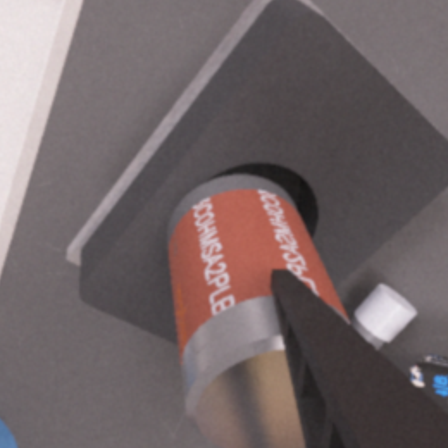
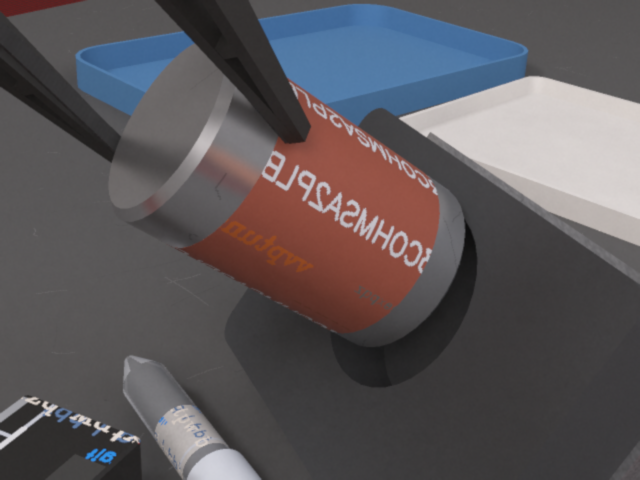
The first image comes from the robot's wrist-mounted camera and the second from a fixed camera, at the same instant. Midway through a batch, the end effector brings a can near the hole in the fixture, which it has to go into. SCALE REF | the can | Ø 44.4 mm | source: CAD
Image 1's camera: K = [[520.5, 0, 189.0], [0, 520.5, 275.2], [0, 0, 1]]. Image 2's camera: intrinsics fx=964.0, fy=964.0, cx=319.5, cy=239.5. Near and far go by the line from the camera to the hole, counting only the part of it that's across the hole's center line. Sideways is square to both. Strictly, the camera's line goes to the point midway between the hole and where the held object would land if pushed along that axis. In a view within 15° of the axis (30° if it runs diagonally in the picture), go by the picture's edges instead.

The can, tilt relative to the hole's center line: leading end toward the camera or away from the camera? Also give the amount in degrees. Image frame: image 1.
0°
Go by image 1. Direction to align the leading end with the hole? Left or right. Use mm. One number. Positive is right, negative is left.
5.7
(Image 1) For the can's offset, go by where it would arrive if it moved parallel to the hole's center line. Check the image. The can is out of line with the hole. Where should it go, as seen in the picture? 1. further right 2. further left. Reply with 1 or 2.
1
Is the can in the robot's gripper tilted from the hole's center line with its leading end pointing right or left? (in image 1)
Right
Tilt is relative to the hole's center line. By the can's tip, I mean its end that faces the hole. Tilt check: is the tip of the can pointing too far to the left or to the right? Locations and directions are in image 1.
right
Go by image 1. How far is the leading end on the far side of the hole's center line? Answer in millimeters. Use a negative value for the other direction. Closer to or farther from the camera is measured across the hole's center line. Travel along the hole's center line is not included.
-2.8
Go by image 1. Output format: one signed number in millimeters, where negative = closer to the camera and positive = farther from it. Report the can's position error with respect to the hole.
-2.8
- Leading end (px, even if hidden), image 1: (232, 230)
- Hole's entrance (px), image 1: (249, 228)
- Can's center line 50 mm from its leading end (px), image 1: (262, 337)
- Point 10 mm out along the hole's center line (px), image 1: (256, 244)
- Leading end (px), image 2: (400, 266)
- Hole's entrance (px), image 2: (399, 292)
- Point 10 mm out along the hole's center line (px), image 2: (370, 277)
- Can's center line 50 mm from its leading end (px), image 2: (245, 172)
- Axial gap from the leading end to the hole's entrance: 1.3 mm
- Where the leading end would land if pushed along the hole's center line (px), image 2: (404, 268)
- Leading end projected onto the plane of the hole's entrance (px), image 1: (231, 228)
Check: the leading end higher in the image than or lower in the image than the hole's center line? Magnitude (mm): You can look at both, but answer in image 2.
Higher, 5.8 mm
